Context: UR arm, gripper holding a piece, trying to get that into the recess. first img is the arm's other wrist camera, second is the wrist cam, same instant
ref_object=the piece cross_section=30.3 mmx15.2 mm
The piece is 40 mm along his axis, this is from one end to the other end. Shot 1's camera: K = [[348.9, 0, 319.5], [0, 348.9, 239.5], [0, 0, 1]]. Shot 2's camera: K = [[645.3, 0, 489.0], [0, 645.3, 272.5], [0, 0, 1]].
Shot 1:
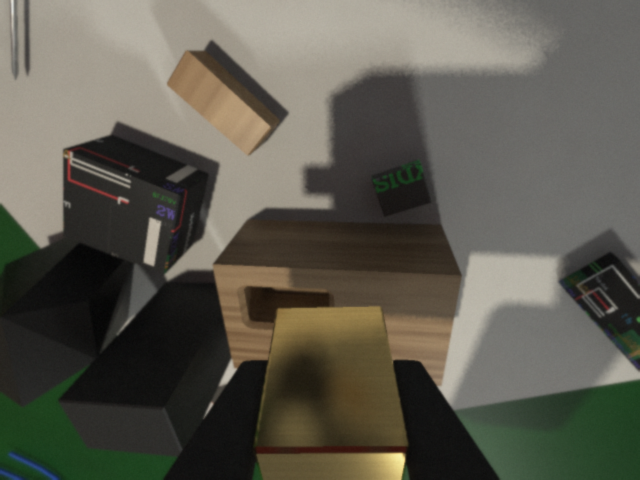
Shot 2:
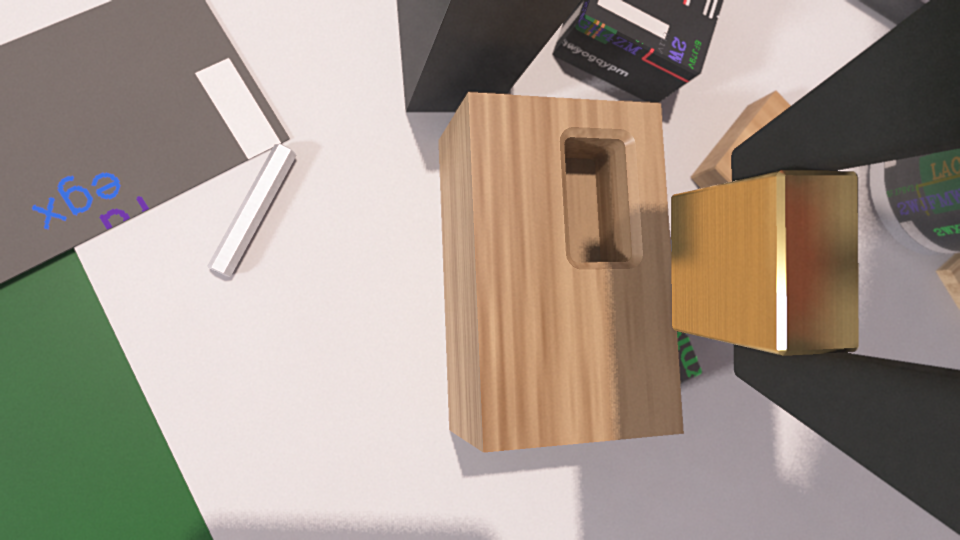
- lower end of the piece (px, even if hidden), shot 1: [329, 324]
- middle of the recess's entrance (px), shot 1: [286, 309]
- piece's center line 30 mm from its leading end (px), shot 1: [330, 423]
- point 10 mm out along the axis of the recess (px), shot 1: [279, 328]
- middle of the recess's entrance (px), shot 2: [601, 197]
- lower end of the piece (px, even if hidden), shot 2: [701, 262]
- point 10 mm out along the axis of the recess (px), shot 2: [619, 189]
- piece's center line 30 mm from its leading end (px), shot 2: [785, 262]
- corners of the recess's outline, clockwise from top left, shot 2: [566, 134], [628, 136], [636, 260], [573, 261]
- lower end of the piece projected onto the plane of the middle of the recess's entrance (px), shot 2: [653, 271]
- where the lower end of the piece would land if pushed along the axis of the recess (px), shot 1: [336, 283]

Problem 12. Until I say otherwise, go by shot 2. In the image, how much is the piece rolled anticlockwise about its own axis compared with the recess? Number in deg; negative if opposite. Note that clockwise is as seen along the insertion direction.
0

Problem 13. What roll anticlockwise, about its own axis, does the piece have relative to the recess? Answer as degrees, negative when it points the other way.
0

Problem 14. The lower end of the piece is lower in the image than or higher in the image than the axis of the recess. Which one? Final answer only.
lower

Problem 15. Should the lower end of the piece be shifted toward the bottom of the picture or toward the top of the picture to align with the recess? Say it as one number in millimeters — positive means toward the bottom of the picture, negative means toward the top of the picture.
-22

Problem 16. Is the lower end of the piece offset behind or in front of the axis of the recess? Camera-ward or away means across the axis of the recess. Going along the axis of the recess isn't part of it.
behind

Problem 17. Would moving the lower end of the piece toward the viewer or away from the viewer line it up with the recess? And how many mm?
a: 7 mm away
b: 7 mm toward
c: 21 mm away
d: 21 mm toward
b

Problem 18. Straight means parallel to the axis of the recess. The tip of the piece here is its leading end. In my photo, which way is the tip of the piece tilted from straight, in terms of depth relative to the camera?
Away from the camera

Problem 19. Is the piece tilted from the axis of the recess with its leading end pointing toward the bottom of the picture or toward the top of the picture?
up

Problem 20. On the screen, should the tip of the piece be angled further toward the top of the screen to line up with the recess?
No

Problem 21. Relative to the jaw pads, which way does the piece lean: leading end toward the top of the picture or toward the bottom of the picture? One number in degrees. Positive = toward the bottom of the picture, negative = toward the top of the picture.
-1

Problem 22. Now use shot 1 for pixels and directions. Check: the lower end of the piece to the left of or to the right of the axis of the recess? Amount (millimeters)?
right, 15 mm

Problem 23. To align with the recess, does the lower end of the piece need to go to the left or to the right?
left
